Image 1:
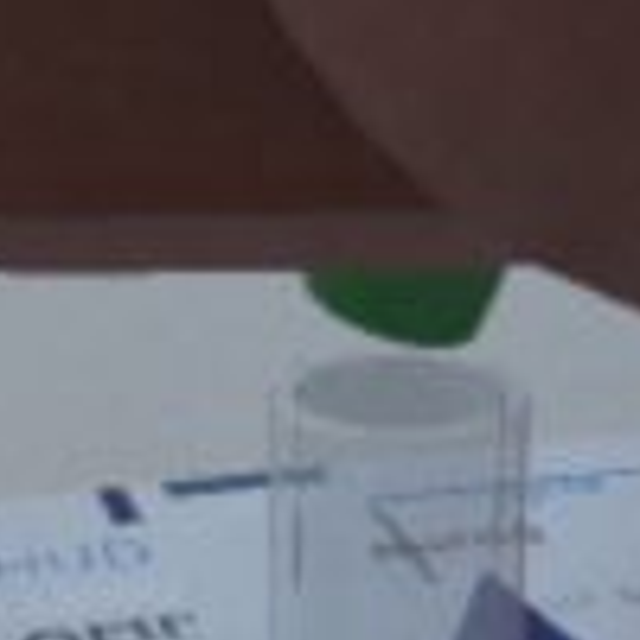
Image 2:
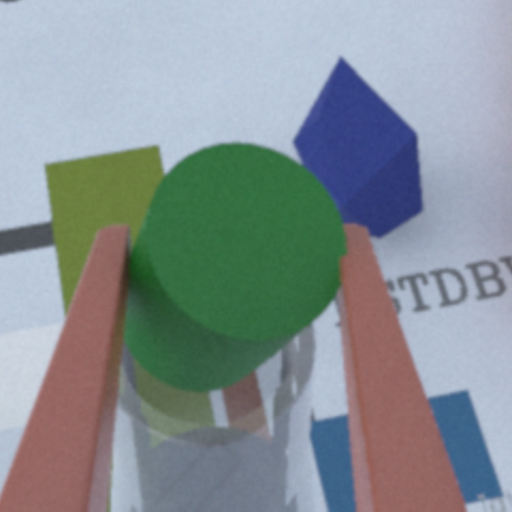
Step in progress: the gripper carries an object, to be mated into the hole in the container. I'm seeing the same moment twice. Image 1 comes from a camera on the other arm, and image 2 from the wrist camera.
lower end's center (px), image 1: [392, 299]
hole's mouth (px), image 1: [399, 390]
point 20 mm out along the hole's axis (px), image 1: [402, 207]
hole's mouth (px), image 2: [207, 341]
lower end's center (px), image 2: [195, 312]
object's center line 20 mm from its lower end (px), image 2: [239, 250]
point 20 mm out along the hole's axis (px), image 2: [204, 256]
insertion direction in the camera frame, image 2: [-0.01, 0.70, 0.72]
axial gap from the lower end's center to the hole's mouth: 10.8 mm
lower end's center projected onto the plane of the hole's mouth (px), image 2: [198, 356]
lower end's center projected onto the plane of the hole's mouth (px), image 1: [390, 397]

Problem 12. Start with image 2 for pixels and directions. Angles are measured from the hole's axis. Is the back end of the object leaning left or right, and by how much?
Right, 15°

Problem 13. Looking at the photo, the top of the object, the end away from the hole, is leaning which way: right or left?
right

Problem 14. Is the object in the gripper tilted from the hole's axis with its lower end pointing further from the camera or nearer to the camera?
further

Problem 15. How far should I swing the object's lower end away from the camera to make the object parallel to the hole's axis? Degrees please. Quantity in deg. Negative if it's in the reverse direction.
-10

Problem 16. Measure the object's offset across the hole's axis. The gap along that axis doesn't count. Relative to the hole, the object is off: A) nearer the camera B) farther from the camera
A

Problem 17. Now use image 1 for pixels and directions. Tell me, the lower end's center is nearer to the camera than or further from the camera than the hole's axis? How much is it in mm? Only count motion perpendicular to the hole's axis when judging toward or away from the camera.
nearer, 2.2 mm

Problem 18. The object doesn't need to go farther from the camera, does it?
Yes, it does.
